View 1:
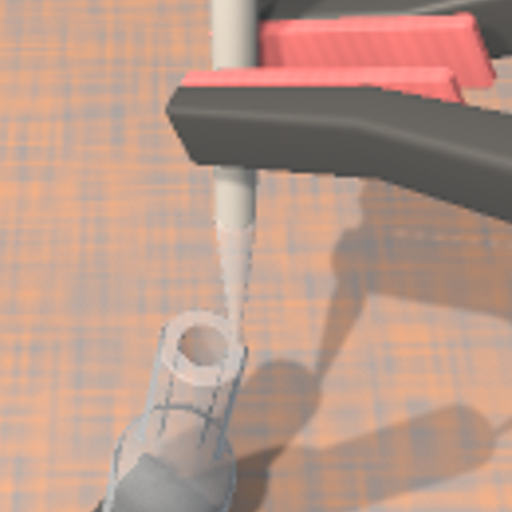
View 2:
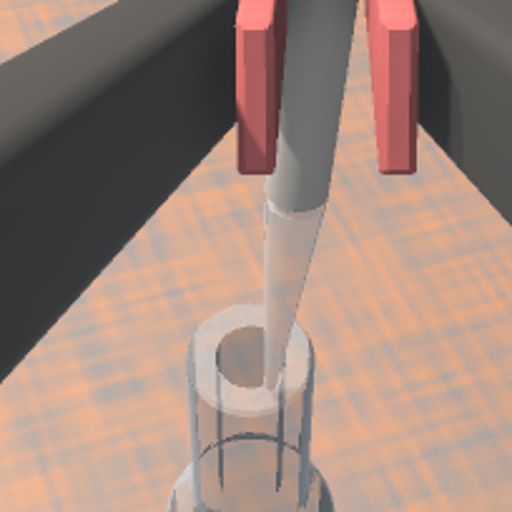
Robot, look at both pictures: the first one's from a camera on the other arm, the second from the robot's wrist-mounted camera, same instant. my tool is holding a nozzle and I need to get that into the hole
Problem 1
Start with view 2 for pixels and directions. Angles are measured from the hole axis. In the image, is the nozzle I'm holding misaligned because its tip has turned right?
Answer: No

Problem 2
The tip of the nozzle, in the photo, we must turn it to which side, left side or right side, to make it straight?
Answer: right

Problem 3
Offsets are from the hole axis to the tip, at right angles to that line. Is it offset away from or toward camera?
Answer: Toward

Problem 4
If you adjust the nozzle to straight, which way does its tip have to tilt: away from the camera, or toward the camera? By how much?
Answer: Away from the camera, 11 degrees

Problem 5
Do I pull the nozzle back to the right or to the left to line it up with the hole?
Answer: left

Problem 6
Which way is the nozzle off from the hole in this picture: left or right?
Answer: right

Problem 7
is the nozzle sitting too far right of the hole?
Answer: yes
